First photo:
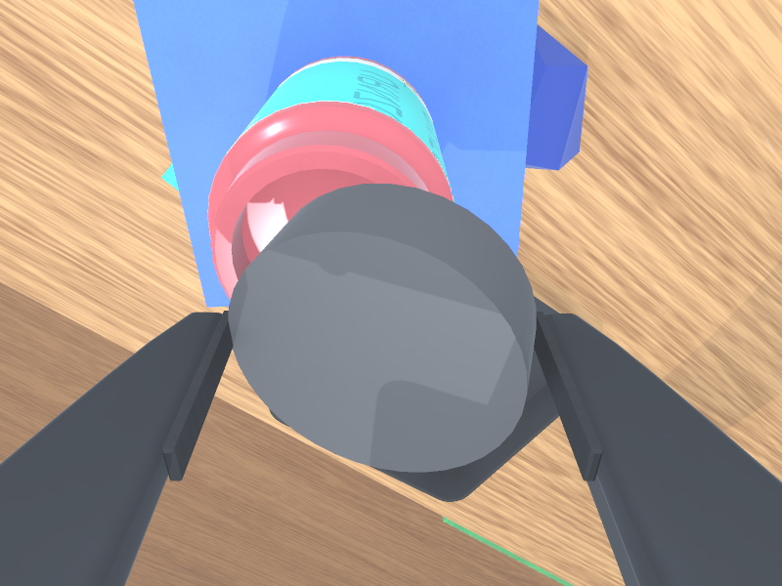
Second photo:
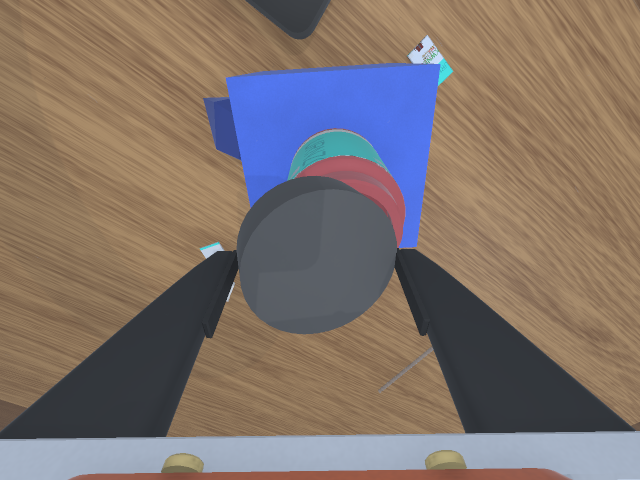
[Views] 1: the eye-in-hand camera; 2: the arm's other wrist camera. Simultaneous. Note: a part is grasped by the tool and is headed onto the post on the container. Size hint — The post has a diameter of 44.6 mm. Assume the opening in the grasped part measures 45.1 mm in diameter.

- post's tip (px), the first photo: [327, 260]
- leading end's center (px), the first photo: [396, 309]
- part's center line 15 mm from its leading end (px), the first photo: [370, 364]
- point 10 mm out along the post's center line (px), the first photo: [322, 286]
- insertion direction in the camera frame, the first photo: [-0.01, -0.51, 0.86]
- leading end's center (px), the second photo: [309, 246]
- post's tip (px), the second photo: [345, 236]
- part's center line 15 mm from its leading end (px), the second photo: [323, 267]
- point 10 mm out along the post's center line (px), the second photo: [347, 250]
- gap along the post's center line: 12.1 mm
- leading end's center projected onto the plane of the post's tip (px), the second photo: [310, 229]
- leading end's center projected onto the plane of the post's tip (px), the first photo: [395, 275]

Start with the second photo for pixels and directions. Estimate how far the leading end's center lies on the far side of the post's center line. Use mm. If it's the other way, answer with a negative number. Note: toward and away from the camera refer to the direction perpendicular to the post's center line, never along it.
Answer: -4.0

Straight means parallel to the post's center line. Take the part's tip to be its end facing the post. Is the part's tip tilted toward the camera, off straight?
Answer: No.

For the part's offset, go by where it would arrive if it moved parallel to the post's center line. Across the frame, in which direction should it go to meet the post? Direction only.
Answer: right

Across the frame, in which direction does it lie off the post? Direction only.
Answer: left

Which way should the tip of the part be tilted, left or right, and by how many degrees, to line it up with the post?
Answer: Right, 17 degrees

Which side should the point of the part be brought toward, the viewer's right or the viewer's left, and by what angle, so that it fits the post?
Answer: The viewer's right, 17°

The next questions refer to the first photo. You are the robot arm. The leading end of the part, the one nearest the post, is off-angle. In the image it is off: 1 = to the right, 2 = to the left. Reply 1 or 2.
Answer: 1

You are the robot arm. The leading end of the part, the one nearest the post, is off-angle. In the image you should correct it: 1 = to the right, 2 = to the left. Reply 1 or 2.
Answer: 2
